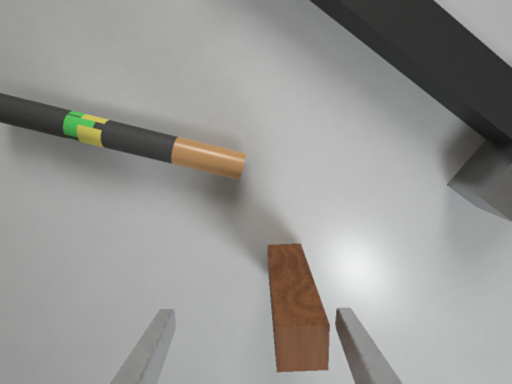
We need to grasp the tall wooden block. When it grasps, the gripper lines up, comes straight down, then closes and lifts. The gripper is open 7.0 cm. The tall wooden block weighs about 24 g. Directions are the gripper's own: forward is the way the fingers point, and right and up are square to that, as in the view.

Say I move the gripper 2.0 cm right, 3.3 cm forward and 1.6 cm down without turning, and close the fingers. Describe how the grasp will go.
It's held firmly, and lifts cleanly.

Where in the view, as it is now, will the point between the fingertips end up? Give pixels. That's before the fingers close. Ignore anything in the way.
(289, 298)

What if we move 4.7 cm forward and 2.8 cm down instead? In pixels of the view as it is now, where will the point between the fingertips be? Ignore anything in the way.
(255, 301)

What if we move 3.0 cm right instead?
(324, 316)

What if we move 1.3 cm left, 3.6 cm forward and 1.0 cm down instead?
(233, 287)

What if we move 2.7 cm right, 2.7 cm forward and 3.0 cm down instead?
(303, 326)

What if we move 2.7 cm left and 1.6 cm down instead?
(196, 347)

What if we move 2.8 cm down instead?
(255, 367)

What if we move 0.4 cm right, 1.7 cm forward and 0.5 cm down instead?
(264, 301)

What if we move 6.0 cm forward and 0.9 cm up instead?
(255, 238)
